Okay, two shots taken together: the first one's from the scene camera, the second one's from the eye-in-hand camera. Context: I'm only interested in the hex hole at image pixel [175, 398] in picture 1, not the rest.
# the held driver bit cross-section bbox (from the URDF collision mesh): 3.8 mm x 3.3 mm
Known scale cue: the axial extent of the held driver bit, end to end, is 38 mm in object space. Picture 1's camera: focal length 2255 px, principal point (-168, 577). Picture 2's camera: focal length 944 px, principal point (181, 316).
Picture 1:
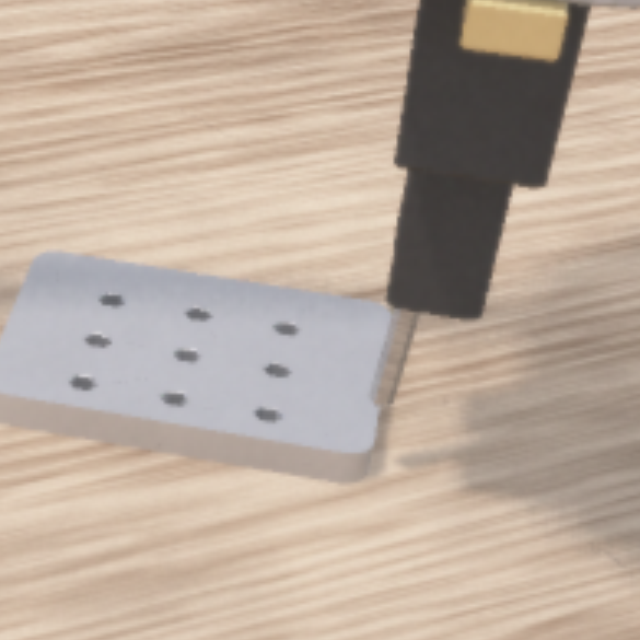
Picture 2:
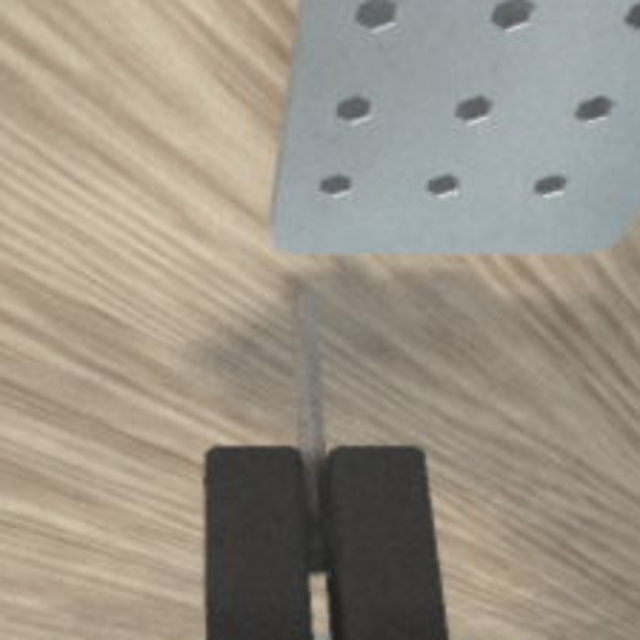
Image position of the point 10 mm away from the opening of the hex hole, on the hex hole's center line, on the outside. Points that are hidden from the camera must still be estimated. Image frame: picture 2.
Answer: (362, 179)
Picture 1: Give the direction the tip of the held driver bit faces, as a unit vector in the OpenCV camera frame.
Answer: [-0.10, 0.79, 0.60]
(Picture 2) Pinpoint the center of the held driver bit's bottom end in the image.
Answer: (302, 297)
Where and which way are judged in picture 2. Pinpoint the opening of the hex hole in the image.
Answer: (354, 110)
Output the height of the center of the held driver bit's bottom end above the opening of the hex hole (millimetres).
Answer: 7.4
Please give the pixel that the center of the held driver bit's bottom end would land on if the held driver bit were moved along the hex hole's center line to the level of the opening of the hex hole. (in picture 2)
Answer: (299, 253)
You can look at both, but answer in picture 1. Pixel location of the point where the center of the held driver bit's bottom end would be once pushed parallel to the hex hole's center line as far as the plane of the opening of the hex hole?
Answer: (371, 442)
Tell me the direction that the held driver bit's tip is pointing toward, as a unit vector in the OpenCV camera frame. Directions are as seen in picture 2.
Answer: [0.00, -0.90, 0.43]
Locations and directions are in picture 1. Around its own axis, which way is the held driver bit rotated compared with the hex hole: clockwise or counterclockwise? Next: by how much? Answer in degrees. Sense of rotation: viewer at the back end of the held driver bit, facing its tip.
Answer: Unclear from this view: somewhere between 25° clockwise and 5° counterclockwise. I'd look again from closer, or from another side.
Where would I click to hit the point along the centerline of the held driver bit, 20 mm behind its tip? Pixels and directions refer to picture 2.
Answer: (310, 433)
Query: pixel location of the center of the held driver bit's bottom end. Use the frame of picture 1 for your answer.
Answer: (380, 401)
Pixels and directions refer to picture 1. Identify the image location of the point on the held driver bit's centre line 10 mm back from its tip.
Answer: (397, 344)
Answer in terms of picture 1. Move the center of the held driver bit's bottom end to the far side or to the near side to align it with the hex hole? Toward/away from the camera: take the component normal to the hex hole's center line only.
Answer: far side
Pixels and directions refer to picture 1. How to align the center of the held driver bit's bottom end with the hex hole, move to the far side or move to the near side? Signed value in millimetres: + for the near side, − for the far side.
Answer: -3.4
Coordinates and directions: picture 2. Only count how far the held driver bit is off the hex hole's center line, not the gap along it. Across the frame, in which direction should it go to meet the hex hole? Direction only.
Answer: right
